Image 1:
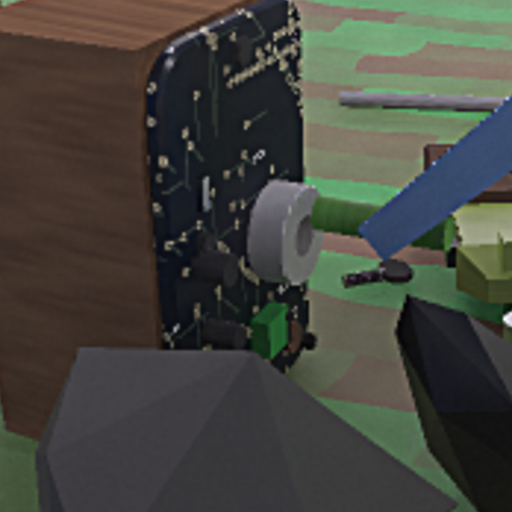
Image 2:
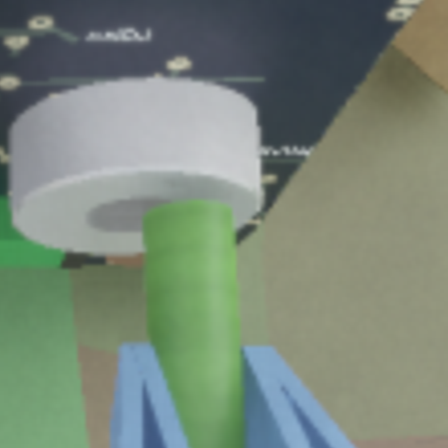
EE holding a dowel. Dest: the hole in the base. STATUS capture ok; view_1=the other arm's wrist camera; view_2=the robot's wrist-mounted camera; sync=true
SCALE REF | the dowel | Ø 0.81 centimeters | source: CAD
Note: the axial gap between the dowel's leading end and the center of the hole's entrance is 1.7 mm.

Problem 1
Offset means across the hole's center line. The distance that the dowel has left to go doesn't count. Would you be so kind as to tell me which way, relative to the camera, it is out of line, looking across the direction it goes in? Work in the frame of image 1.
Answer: Away from the camera
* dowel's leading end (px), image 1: [318, 212]
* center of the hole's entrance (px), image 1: [304, 236]
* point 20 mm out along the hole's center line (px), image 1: [386, 250]
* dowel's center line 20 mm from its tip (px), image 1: [400, 226]
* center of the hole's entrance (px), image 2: [135, 215]
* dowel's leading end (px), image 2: [187, 216]
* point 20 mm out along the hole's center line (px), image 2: [144, 422]
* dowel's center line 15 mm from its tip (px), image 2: [195, 375]
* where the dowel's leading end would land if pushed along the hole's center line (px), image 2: [186, 198]
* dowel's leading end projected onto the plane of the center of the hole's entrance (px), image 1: [311, 211]
